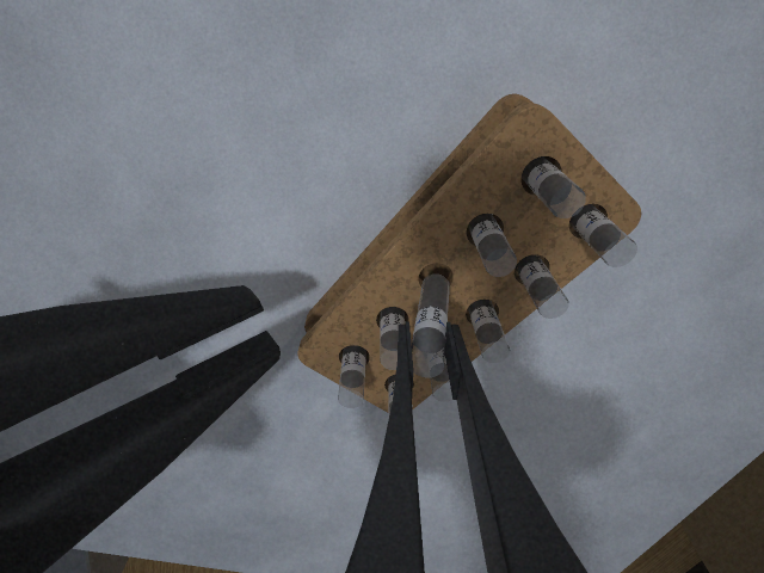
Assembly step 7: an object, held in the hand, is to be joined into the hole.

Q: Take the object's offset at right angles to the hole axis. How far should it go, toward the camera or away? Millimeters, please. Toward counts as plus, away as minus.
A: -1.6 mm

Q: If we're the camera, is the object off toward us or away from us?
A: toward us

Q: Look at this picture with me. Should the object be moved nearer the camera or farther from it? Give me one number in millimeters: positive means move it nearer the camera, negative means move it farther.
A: -1.6 mm

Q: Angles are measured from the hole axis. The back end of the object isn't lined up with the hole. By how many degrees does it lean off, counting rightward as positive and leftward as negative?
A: -10°

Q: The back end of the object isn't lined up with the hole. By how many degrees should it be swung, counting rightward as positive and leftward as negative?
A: +10°
